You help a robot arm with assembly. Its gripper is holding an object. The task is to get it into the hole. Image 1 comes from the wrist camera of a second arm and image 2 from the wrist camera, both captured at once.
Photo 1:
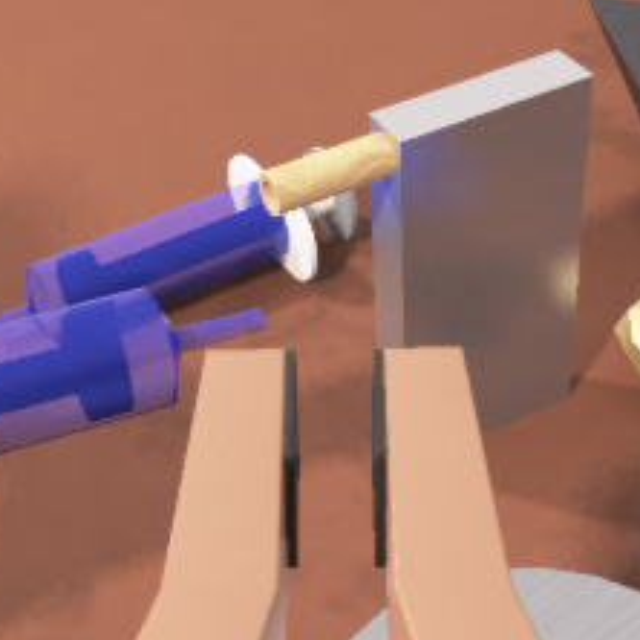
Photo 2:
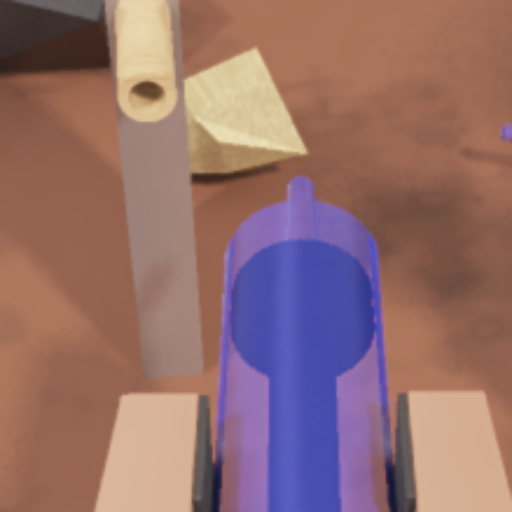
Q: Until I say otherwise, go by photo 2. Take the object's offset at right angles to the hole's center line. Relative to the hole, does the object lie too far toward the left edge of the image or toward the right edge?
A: It lies too far toward the right edge.
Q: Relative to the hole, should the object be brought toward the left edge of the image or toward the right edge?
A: It should be brought toward the left edge.
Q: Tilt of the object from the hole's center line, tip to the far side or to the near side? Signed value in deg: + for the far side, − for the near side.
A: 3
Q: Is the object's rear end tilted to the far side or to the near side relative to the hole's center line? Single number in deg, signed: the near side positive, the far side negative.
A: 3
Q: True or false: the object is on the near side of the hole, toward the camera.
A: False
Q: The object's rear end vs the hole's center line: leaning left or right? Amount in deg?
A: left, 6°
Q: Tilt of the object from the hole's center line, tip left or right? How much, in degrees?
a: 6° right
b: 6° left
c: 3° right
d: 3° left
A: a
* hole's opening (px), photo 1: [269, 194]
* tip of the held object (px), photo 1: [262, 318]
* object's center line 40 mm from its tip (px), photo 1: [4, 387]
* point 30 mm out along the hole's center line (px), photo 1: [95, 255]
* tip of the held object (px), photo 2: [301, 187]
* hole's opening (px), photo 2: [147, 97]
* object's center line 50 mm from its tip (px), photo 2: [303, 456]
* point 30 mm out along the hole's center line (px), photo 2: [154, 238]
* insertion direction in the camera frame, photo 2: [-0.10, -0.67, 0.73]
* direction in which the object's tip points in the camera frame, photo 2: [0.00, -0.64, 0.77]
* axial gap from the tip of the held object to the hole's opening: 11 mm
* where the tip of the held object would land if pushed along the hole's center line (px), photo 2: [292, 137]
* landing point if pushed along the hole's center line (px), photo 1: [327, 293]
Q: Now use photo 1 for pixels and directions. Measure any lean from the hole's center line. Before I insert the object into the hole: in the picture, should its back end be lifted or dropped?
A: Dropped
